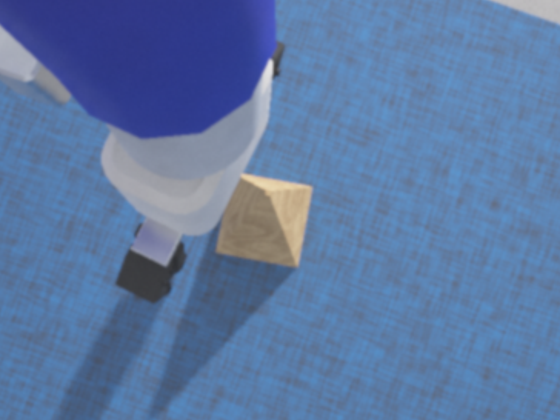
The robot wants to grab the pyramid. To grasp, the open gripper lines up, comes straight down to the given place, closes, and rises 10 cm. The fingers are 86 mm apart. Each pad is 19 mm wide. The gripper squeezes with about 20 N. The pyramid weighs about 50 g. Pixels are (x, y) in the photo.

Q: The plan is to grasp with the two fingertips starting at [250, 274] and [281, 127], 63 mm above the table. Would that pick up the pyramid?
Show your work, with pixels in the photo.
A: Way in: clear.
The fingers overlap it by 15 mm from their tips.
Width at the pads: 12 mm
Once gripped, the pads press on it about 20° from head-on.
Weight: about 50 g
Center of mass: [265, 213], 0 mm horizontally from the middle of where it's gripped
The pads can hold that.
Answer: Yes
